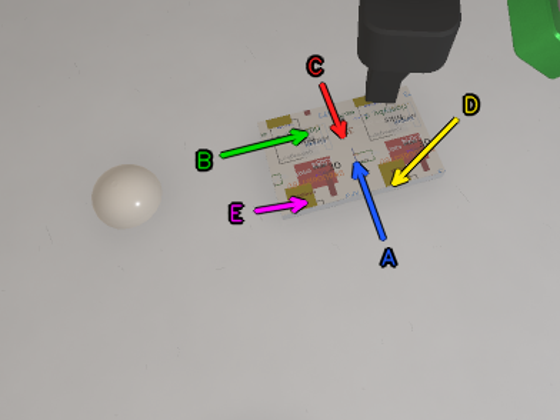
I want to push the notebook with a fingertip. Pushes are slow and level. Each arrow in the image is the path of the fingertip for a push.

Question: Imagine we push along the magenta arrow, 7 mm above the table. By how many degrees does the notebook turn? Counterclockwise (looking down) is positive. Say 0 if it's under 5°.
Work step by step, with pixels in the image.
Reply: The push goes from (256, 210) to (304, 202).
In the image, it goes mostly right.
The center of mass is at (348, 149).
The push's line passes below the center of mass.
Pushing right, below the center of mass, turns it counterclockwise.
Answer: 12
